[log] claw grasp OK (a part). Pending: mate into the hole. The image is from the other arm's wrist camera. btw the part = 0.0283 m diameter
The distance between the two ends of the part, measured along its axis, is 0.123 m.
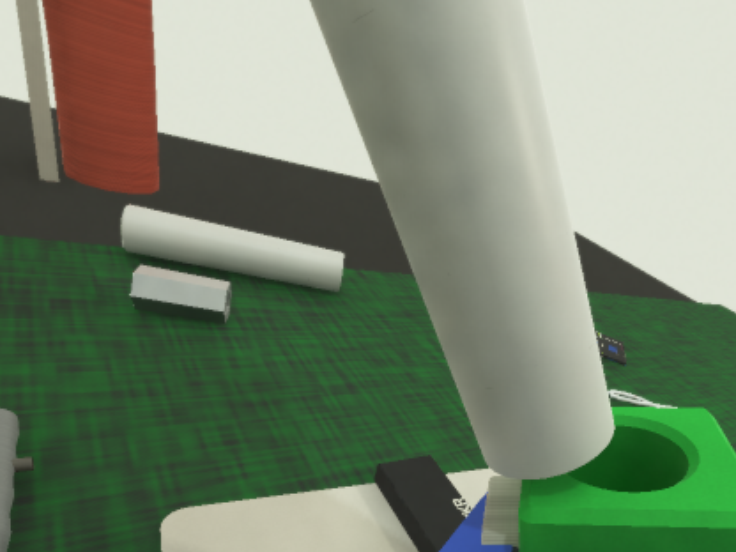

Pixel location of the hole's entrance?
x=622, y=448

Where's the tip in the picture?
x=547, y=436

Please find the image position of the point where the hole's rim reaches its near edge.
x=625, y=486

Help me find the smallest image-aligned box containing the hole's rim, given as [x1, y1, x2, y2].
[558, 418, 689, 486]

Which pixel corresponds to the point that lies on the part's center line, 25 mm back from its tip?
x=515, y=327

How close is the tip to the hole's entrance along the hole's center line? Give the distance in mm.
6.3 mm

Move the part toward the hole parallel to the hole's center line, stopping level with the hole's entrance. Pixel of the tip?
x=547, y=461

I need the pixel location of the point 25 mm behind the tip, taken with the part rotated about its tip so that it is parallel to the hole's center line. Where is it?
x=548, y=320

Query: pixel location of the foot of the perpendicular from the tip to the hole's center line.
x=624, y=424

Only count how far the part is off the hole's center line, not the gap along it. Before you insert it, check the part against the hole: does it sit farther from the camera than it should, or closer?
Closer

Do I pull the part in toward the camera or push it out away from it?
Push it out away from the camera, 7.0 mm.

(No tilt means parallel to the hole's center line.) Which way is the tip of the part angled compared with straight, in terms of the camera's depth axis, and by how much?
Away from the camera, 5°

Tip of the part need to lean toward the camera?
Yes

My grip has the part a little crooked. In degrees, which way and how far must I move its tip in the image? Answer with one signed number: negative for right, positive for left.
14°

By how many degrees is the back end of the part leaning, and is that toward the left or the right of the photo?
14°, toward the left.
